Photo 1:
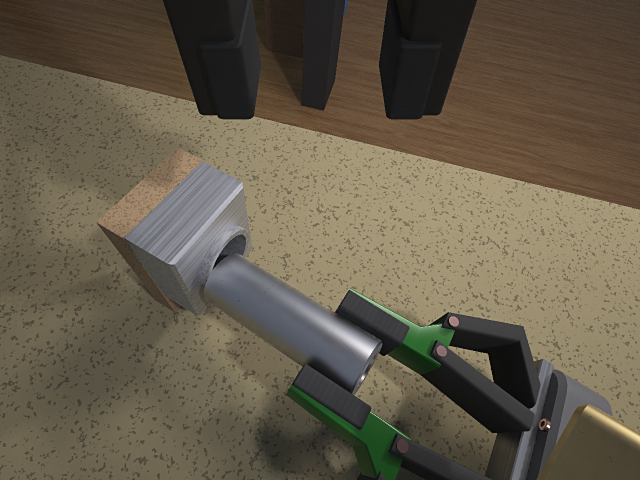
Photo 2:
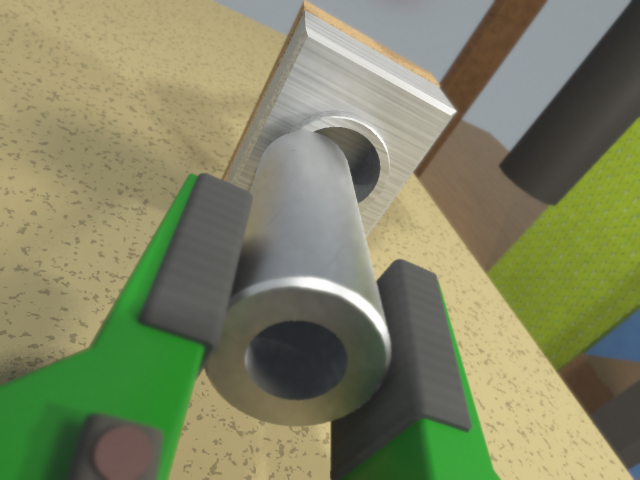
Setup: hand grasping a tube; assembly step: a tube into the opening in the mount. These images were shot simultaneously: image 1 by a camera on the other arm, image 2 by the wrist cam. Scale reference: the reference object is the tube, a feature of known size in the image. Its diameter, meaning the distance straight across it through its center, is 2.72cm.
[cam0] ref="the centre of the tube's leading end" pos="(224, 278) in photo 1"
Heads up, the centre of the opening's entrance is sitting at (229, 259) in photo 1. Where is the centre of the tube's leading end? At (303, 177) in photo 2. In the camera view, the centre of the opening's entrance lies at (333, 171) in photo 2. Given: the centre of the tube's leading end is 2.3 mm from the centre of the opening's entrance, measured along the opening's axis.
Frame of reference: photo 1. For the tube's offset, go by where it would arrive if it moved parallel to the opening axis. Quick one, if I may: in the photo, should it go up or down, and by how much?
Up, 8.8 mm
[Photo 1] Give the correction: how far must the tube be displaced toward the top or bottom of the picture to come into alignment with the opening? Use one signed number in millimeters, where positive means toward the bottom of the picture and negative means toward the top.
-8.8 mm
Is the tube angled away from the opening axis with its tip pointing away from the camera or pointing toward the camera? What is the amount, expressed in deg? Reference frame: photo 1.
Away, 9°
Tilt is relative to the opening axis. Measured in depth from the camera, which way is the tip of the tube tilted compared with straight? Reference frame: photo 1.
Away from the camera
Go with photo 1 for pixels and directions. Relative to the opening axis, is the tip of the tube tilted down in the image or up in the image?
Up
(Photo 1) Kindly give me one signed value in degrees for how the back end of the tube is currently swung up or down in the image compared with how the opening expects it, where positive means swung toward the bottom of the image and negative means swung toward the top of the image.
+2°
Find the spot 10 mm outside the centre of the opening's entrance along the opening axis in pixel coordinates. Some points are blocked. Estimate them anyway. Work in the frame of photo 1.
(246, 269)
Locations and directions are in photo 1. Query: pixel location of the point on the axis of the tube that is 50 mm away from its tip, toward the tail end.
(308, 332)
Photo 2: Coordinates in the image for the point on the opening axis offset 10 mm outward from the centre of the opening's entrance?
(335, 187)
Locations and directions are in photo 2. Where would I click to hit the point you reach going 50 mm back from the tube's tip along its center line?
(300, 259)
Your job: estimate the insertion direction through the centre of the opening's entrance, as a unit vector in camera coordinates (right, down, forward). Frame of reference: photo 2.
[-0.03, -0.58, 0.81]
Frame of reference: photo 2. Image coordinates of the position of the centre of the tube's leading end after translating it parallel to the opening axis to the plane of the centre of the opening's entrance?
(303, 173)
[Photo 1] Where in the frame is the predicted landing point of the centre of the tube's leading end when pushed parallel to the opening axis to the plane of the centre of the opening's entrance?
(221, 275)
